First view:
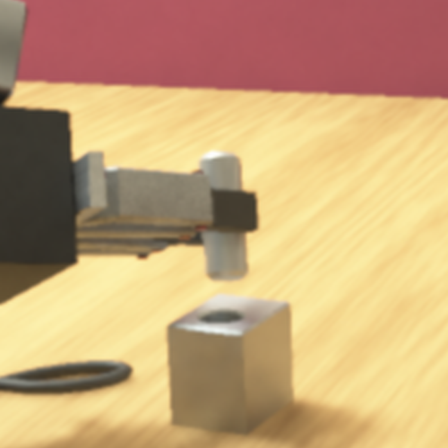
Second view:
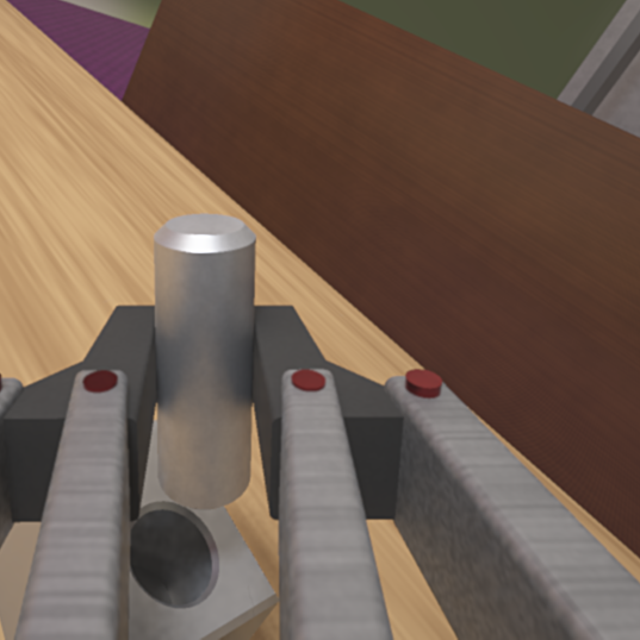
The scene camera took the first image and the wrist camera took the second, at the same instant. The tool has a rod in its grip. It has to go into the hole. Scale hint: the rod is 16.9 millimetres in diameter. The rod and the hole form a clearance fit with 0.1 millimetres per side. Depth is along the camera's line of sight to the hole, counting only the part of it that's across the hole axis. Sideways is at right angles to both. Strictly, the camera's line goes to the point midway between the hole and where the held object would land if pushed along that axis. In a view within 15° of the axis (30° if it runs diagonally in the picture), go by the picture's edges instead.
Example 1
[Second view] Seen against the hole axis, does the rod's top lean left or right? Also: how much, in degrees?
left, 26 deg

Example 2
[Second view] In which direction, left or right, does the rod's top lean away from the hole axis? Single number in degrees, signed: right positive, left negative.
-26

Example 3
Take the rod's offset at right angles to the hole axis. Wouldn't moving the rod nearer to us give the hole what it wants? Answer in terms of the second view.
Yes

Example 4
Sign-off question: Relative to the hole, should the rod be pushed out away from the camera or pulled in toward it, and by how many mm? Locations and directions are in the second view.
In toward the camera, 3.1 mm
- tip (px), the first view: (227, 279)
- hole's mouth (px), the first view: (221, 316)
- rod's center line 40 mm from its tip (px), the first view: (220, 179)
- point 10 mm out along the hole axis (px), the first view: (220, 292)
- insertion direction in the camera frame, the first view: [0.01, 0.96, 0.28]
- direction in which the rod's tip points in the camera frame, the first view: [0.08, 0.98, -0.16]
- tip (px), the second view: (204, 482)
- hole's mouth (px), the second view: (172, 550)
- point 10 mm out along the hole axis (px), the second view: (194, 516)
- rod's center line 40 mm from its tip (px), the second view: (204, 277)
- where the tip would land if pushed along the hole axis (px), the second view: (173, 531)
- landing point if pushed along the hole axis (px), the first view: (229, 314)
